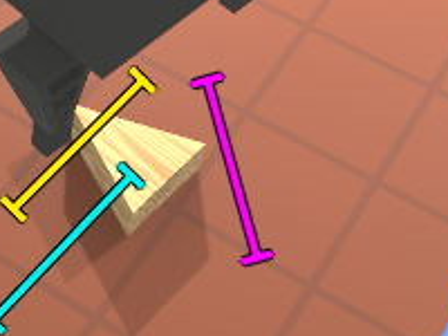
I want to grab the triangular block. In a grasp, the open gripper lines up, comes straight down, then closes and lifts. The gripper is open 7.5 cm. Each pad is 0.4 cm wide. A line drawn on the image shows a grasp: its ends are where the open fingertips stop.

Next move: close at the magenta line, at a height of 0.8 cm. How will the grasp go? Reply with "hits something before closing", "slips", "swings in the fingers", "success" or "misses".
misses
